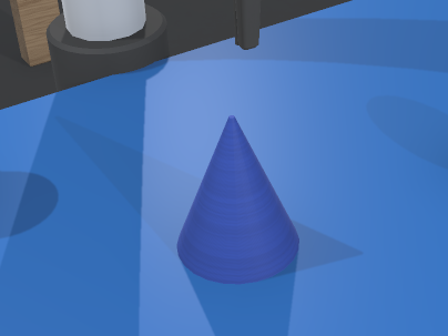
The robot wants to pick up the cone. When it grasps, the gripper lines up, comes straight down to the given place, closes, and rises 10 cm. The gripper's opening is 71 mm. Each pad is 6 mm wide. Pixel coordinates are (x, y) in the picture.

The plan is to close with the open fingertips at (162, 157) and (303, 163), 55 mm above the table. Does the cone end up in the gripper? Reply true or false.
true
